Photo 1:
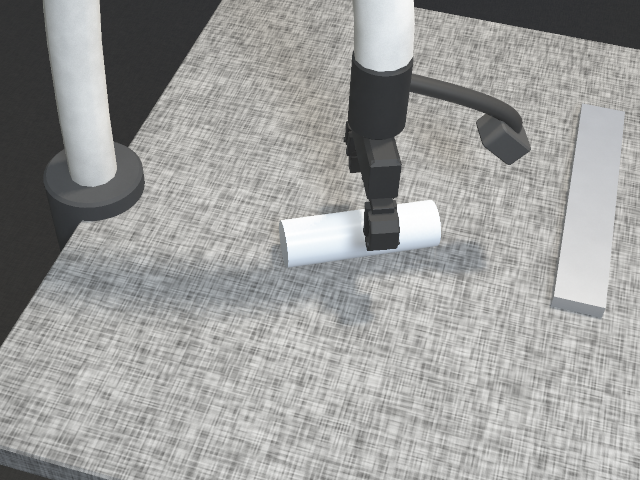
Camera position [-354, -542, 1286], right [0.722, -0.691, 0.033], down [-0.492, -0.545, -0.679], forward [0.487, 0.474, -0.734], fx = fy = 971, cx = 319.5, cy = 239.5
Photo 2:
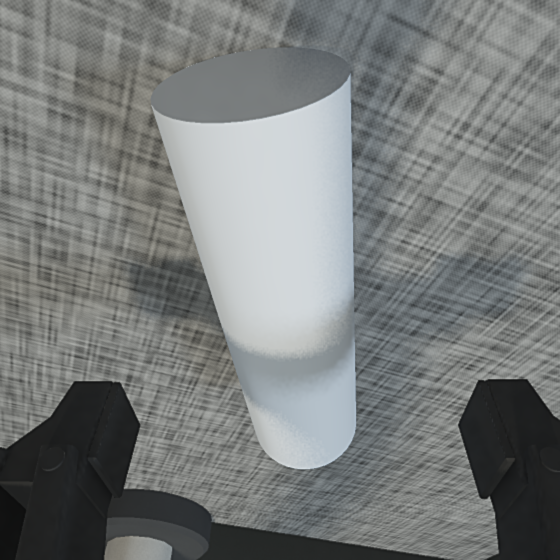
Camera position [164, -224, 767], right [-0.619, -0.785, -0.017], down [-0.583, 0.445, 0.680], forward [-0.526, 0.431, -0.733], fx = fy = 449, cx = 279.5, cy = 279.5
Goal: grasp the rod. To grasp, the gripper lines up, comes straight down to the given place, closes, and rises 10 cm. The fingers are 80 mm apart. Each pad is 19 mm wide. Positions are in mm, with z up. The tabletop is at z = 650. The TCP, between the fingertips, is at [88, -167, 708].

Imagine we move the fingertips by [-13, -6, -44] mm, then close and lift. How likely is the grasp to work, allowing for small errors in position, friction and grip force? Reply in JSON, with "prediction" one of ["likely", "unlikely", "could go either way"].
{"prediction": "likely"}

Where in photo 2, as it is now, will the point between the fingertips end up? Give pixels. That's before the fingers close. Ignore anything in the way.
[335, 294]

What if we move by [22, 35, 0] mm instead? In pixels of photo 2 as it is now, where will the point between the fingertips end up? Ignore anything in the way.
[129, 409]

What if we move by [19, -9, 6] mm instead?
[276, 371]

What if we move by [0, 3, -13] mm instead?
[286, 362]
